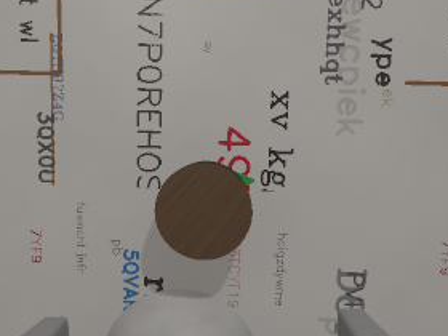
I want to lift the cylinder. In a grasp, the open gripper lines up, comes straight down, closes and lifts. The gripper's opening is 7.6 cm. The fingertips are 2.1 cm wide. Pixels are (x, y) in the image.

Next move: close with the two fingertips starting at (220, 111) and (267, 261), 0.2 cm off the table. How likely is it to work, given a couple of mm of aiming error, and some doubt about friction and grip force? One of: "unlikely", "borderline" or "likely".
borderline
